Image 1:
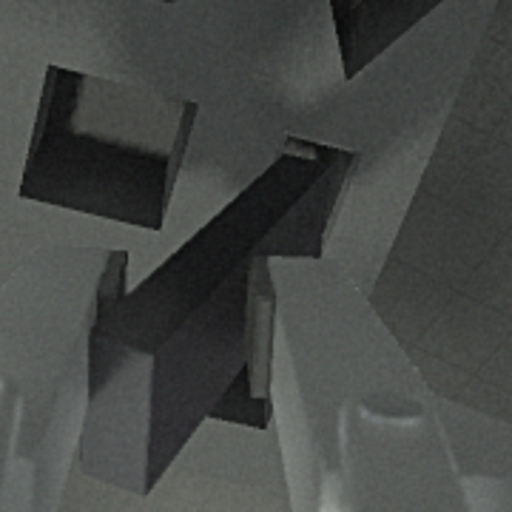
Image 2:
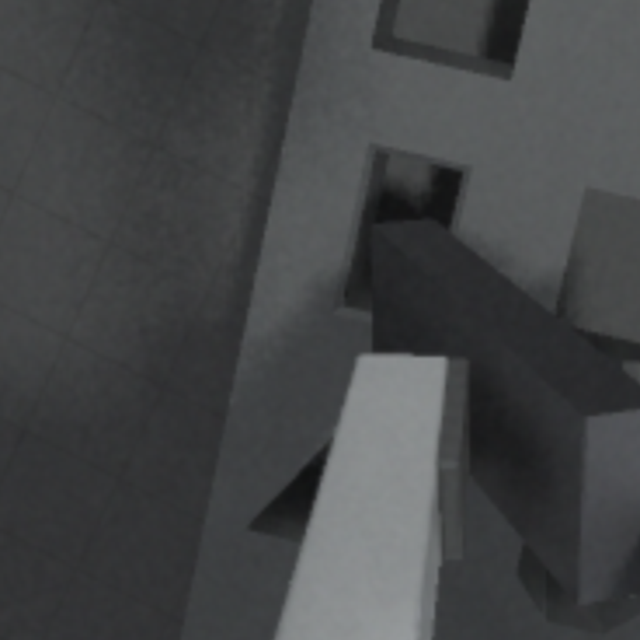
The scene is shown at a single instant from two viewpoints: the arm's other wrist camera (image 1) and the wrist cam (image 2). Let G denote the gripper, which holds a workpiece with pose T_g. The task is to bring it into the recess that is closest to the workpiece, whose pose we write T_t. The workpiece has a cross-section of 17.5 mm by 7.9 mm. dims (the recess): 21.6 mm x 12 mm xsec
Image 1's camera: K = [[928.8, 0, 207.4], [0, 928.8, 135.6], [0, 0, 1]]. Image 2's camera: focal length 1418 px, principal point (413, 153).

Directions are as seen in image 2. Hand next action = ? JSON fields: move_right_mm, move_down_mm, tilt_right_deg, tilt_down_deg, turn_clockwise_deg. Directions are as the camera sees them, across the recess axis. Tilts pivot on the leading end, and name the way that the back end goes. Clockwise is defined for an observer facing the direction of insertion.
{"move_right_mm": -1.1, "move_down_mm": -4.0, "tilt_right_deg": -24, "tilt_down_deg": -5, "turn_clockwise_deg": 13}
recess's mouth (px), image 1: (301, 201)
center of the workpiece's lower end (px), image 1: (302, 208)
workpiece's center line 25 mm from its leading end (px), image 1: (244, 273)
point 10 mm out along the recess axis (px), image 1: (306, 231)
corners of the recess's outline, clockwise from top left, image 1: (287, 137), (356, 155), (314, 260), (250, 244)
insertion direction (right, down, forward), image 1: [0.01, -0.43, 0.90]
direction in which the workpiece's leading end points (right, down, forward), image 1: [0.41, -0.29, 0.87]
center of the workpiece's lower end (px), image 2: (401, 288)
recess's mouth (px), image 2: (401, 240)
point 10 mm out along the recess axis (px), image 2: (393, 256)
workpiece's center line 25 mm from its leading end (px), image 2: (473, 358)
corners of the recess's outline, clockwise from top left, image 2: (374, 151), (463, 172), (427, 328), (340, 307)
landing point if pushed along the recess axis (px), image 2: (409, 270)
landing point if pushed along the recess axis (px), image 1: (297, 180)

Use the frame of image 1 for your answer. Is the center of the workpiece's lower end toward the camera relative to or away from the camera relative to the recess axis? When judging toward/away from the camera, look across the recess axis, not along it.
toward
